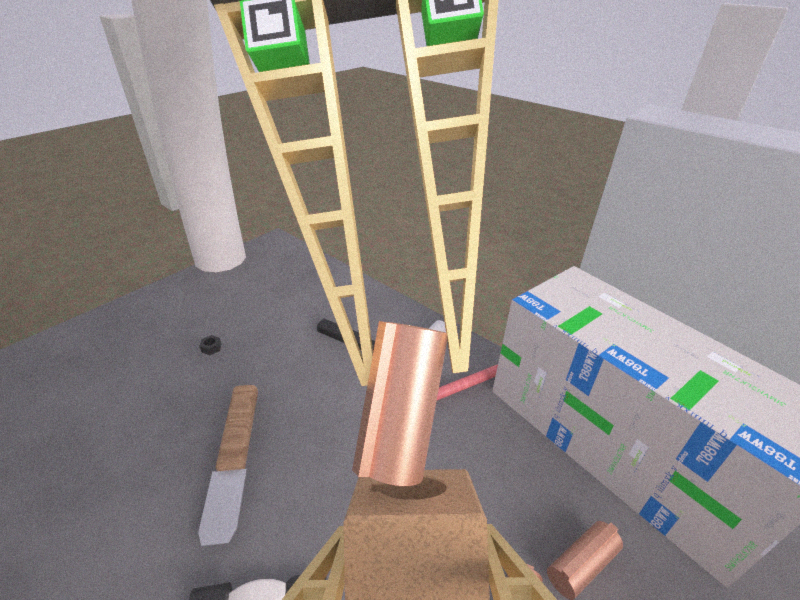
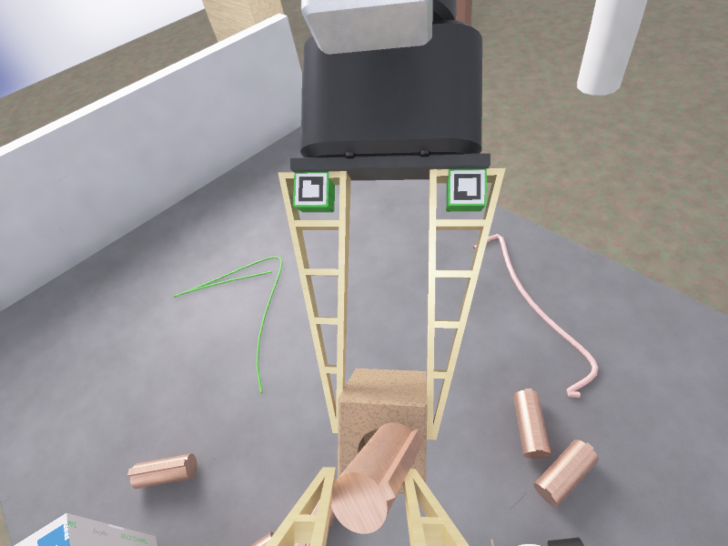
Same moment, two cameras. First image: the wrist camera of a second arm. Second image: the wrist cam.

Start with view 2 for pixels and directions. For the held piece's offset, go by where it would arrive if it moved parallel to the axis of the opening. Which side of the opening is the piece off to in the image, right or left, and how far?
Right, 5.2 mm
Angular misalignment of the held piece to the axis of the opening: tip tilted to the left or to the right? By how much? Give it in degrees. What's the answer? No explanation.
12 degrees right
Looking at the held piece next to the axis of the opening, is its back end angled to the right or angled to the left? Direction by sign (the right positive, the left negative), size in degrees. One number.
-12
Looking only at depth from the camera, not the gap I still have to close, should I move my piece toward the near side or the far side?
Toward the far side.
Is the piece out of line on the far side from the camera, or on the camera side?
On the camera side, 8.3 mm.
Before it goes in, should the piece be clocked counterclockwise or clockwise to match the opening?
clockwise
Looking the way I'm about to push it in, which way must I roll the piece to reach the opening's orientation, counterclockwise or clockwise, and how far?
Clockwise, 30°.
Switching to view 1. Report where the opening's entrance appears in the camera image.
(413, 486)
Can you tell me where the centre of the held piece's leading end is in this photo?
(392, 472)
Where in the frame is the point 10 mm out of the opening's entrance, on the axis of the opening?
(412, 455)
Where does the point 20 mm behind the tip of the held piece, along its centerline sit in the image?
(403, 409)
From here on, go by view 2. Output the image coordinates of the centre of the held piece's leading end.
(395, 445)
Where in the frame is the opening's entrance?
(381, 453)
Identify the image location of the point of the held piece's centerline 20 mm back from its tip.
(381, 466)
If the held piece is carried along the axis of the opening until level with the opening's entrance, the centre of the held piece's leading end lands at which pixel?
(396, 438)
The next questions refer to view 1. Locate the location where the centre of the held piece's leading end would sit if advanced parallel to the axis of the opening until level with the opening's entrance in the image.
(392, 495)
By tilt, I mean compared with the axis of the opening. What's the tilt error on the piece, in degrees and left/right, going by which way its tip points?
12° left
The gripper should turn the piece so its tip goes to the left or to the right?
So the tip goes to the right.
